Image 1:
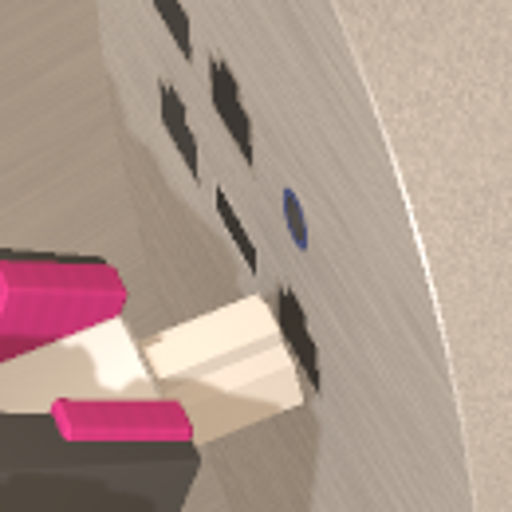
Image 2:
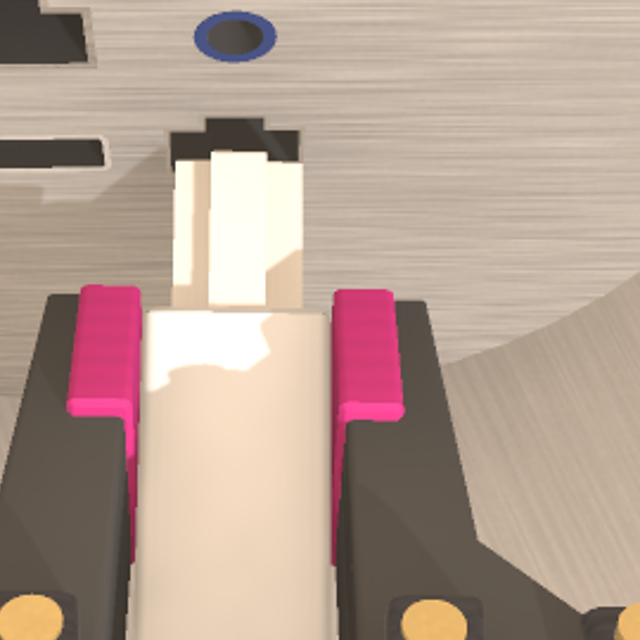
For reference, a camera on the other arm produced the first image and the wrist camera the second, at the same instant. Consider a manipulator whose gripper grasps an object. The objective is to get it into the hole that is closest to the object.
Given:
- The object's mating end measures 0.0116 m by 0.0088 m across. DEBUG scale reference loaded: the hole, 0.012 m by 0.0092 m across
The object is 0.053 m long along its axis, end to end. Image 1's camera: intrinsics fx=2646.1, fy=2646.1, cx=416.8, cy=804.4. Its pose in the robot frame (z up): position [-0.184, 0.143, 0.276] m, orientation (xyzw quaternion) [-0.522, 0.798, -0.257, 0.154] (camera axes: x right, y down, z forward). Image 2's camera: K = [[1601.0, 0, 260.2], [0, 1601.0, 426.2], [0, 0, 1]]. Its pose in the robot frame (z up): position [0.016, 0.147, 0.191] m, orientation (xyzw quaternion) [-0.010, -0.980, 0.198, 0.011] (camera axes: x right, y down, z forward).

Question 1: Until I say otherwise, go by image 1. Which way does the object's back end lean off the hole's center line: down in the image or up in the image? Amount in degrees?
down, 5°
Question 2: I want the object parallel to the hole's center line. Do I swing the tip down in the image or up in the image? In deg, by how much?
down, 5°
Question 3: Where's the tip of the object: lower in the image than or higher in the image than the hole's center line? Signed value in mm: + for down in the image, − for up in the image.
0.7
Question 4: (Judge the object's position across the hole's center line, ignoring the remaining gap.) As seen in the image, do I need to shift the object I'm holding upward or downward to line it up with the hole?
upward
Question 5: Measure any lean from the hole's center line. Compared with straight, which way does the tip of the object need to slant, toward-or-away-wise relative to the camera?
Away from the camera
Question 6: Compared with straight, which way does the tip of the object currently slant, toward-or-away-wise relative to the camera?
Toward the camera
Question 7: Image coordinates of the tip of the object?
(282, 347)
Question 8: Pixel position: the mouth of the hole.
(297, 336)
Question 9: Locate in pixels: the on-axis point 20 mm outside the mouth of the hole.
(129, 386)
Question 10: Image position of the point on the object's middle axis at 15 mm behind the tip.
(158, 397)
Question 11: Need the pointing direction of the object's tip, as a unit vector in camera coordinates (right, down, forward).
[0.92, -0.39, 0.09]
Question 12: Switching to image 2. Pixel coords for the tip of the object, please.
(238, 173)
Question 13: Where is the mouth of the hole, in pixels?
(234, 151)
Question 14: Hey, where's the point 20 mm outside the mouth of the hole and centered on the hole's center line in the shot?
(238, 344)
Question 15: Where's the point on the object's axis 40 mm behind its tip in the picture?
(232, 601)
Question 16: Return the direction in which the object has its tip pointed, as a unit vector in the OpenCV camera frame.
[0.01, -0.97, 0.23]
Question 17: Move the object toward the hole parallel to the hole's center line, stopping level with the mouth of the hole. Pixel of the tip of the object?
(238, 155)
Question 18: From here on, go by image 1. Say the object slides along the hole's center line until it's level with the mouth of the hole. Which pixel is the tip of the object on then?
(299, 342)
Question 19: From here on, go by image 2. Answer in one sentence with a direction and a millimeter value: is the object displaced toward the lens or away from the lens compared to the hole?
It is displaced 0.7 mm away from the lens.
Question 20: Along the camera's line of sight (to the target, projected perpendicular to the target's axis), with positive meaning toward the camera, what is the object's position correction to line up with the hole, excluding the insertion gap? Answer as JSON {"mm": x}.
{"mm": 0.7}
